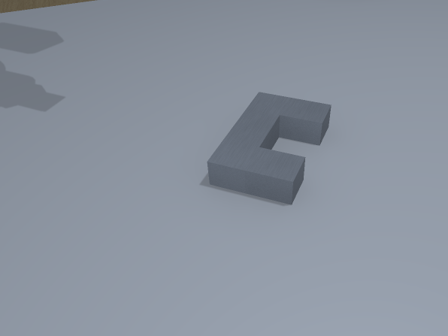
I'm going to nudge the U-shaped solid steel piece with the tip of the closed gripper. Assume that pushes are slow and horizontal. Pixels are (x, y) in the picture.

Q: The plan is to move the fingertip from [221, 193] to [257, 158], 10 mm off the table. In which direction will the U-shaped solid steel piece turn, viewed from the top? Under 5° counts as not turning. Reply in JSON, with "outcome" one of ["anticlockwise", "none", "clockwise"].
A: {"outcome": "none"}
